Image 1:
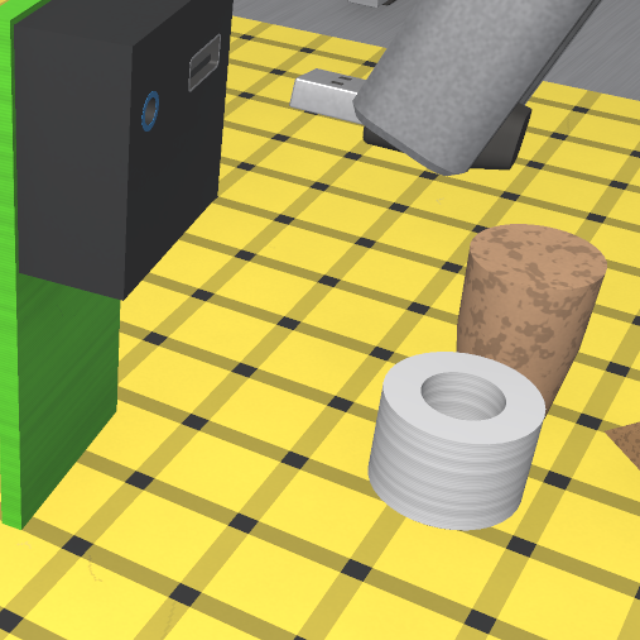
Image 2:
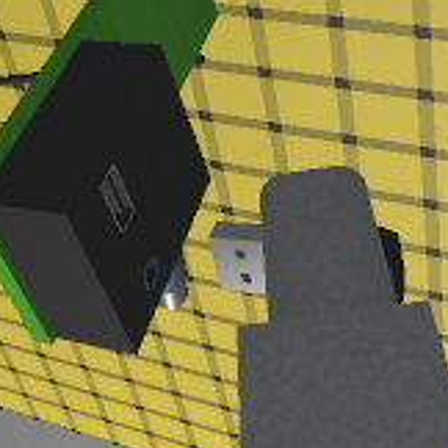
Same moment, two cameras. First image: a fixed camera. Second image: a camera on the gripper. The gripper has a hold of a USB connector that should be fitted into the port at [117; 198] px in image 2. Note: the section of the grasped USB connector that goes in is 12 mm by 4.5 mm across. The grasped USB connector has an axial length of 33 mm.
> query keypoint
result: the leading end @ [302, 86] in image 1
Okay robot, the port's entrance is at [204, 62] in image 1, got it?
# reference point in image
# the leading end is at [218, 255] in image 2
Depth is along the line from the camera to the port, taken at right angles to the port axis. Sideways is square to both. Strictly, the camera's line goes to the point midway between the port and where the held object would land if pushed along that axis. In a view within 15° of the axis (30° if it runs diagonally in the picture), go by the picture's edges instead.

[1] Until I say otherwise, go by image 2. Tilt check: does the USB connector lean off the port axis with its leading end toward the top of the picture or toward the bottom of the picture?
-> down

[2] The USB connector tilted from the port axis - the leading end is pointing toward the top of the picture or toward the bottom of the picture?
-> down

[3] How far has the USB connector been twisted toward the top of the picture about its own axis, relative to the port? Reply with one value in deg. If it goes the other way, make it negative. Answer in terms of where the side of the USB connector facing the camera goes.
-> 13.1

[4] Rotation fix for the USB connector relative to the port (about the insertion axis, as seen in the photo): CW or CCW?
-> CCW

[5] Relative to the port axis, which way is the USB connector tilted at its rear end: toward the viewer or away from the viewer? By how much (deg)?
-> 1.2° away

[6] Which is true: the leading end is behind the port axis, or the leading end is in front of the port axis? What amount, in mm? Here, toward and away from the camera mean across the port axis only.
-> 6 mm behind

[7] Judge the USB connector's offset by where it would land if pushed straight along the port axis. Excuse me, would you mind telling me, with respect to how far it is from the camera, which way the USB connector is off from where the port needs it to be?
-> Too far from the camera

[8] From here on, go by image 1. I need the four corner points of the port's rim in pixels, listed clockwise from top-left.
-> [191, 60], [219, 34], [217, 64], [189, 90]

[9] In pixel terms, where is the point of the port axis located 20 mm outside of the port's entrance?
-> [320, 83]

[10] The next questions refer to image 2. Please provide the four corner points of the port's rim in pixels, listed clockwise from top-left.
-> [113, 165], [133, 209], [122, 232], [101, 187]

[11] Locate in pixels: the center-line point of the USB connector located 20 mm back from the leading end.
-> [323, 263]

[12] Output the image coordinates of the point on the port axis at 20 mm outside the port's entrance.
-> [212, 211]

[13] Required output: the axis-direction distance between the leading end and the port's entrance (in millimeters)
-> 20

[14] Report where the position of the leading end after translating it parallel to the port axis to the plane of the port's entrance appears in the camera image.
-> [126, 241]

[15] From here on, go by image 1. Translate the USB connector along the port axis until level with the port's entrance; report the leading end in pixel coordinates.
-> [184, 65]
